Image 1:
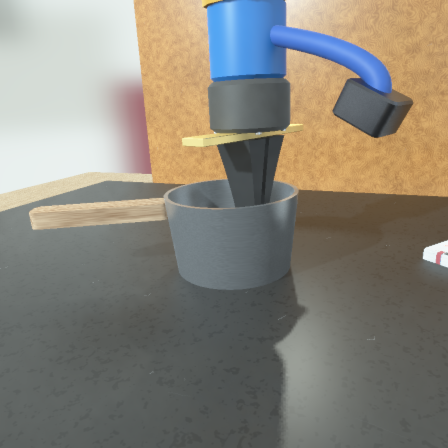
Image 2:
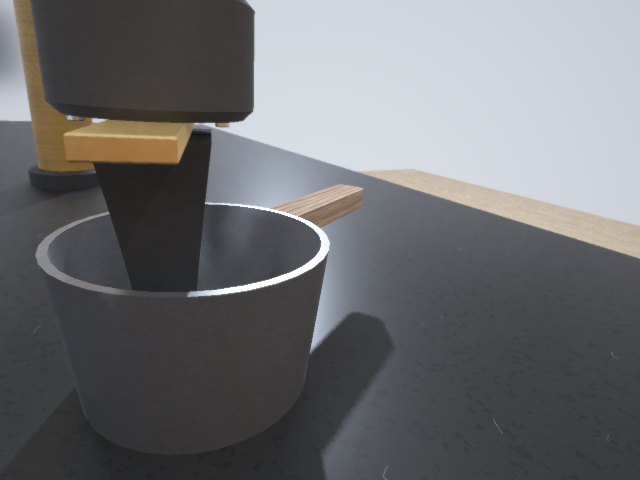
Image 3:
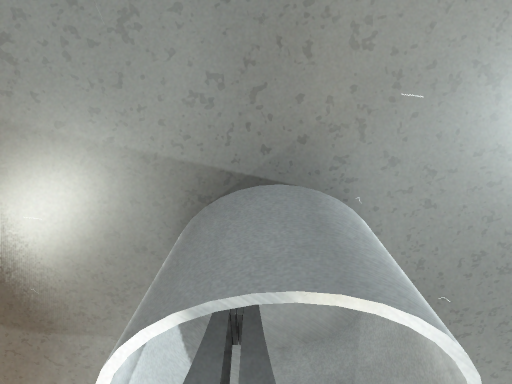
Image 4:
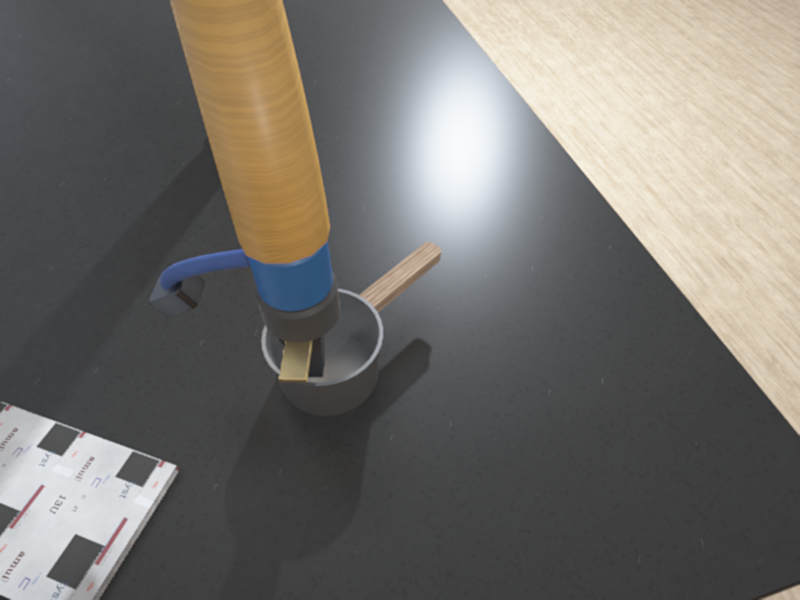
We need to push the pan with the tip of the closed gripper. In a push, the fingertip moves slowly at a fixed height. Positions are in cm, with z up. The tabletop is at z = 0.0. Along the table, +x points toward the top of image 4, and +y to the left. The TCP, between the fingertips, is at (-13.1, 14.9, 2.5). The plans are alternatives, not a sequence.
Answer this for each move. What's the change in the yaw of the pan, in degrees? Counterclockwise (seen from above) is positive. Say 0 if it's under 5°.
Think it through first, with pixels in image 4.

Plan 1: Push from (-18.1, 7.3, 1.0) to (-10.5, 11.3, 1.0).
Center of mass: (332, 352)
Path: (391, 425) to (353, 358)
Looking along the push, its line passes 2.1 cm right of the center of mass.
Pushing on the right turns it counterclockwise.
Answer: 27

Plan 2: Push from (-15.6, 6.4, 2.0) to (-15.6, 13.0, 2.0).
Center of mass: (332, 352)
Path: (400, 396) to (332, 396)
Looking along the push, its line passes 4.6 cm left of the center of mass.
Pushing on the left turns it clockwise.
Answer: -35

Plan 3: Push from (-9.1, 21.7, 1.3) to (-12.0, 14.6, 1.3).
Center of mass: (332, 352)
Path: (255, 346) to (320, 369)
Looking along the push, its line passes 1.5 cm right of the center of mass.
Pushing on the right turns it counterclockwise.
Answer: 23

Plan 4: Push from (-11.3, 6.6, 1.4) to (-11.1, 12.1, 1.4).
Center of mass: (332, 352)
Path: (398, 362) to (345, 361)
The line of the push goes through the center of mass.
That leaves almost no lever to turn it.
Answer: 0
